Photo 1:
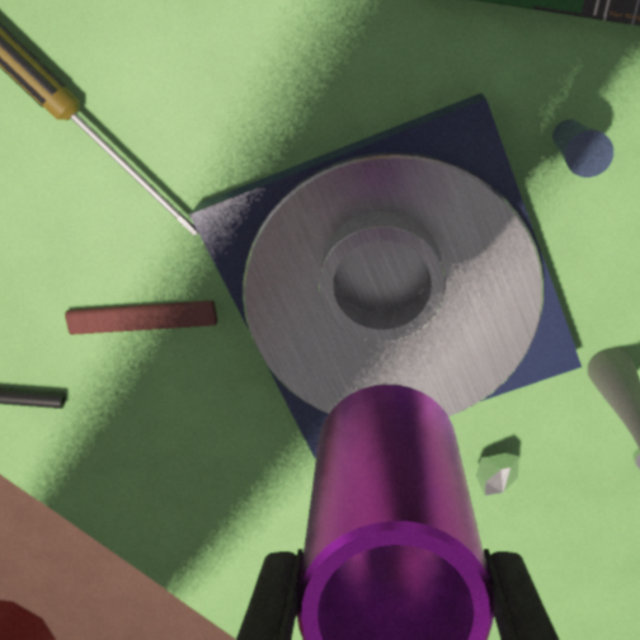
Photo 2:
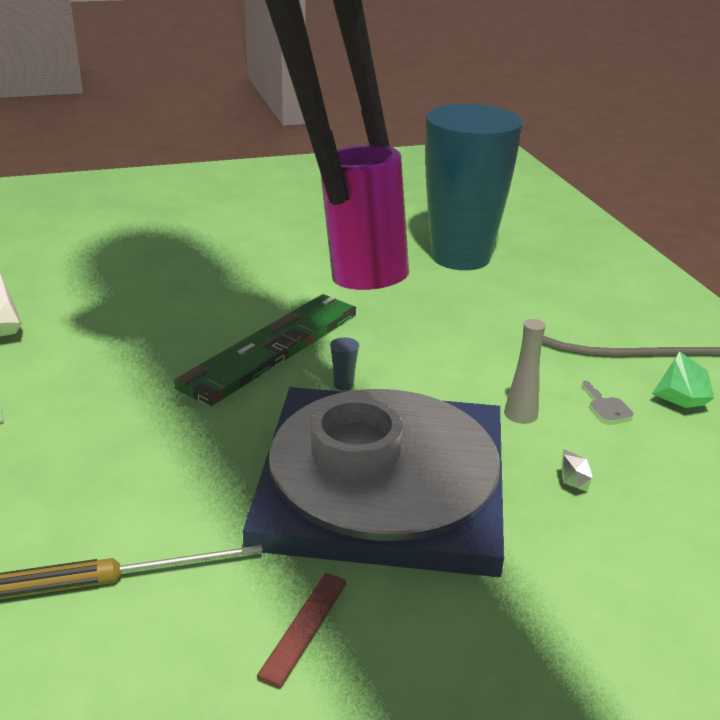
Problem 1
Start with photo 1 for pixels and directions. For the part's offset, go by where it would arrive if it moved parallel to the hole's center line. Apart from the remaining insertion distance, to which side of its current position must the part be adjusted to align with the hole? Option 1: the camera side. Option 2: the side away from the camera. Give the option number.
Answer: 1
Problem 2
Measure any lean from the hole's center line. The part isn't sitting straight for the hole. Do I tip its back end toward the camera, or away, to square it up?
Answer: Away
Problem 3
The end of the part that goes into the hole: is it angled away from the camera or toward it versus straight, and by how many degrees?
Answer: Away from the camera, 8.0°
